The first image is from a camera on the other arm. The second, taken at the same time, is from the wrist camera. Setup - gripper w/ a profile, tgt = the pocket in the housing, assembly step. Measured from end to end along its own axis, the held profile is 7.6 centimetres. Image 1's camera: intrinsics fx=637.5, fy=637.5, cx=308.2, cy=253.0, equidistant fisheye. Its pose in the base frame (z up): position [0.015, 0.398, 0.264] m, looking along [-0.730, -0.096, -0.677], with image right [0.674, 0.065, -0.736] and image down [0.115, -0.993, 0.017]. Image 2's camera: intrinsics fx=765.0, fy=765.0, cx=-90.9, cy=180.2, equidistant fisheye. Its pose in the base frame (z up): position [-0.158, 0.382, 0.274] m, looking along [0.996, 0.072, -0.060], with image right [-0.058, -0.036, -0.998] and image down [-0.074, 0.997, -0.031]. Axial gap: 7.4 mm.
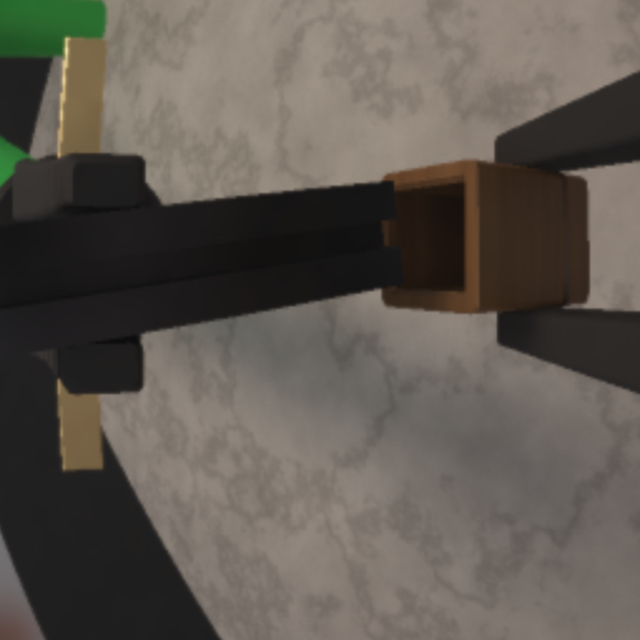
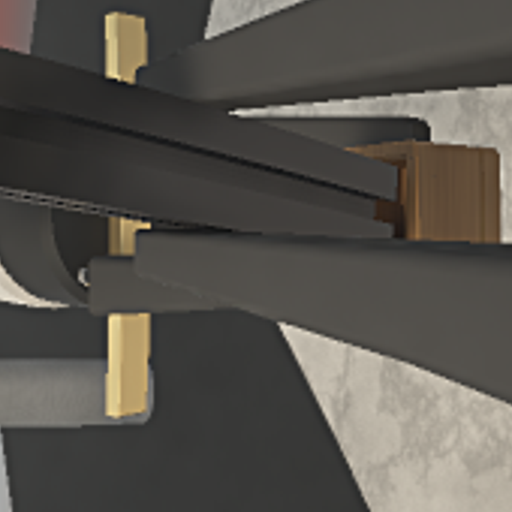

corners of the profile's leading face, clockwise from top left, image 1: (342, 187), (393, 180), (404, 284), (352, 278)
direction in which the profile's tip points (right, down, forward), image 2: [0.93, 0.16, 0.34]
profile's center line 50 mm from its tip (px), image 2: (136, 158)
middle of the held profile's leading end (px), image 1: (371, 232)
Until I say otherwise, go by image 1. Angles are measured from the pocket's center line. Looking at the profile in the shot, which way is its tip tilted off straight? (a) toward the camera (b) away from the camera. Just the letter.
a
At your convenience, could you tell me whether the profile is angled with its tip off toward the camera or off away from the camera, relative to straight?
Toward
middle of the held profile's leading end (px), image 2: (359, 212)
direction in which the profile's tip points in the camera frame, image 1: [0.89, -0.14, 0.43]
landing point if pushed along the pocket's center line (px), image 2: (386, 211)
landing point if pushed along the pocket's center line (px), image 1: (408, 233)
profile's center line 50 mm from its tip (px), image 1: (31, 283)
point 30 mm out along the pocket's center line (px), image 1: (249, 233)
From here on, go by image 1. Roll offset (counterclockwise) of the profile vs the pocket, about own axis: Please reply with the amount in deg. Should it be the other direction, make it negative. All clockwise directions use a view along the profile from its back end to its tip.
-1.7
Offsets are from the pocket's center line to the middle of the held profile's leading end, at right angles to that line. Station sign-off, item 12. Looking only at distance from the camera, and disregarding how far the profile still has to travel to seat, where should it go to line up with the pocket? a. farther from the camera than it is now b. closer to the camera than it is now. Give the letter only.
b
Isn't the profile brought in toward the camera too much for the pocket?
No
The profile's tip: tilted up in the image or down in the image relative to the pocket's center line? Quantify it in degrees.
up, 8.5 degrees
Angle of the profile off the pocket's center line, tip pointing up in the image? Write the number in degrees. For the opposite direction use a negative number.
8.5
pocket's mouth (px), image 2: (370, 207)
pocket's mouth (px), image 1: (424, 238)
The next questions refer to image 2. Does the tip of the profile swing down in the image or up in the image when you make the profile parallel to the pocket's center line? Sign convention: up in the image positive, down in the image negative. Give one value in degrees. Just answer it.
8.3
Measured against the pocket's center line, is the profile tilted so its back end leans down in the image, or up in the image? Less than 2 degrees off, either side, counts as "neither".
up
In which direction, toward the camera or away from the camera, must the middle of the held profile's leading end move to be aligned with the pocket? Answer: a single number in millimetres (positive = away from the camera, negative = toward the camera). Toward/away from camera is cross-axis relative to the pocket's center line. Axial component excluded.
3.8
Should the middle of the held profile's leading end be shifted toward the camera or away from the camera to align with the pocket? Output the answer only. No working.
away
